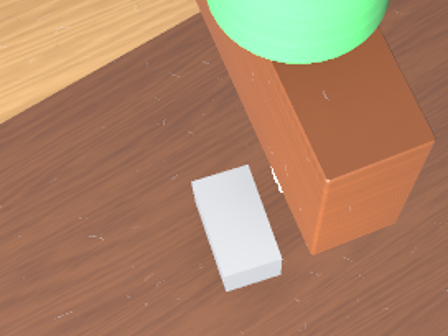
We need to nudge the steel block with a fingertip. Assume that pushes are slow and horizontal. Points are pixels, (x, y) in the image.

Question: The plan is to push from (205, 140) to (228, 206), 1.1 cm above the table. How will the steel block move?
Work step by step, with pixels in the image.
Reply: In the image, it goes mostly down.
The center of mass is at (236, 229).
The push's line passes through the center of mass.
Pushing down, through the center of mass, slides it with almost no turn.
Answer: It slides along with almost no turn.
